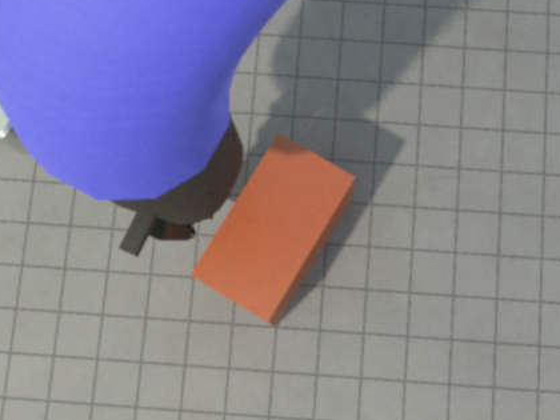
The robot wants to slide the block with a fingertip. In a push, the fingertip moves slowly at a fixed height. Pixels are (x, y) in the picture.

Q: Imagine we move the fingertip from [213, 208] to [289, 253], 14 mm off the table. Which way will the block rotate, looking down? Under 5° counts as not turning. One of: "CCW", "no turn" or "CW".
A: CCW
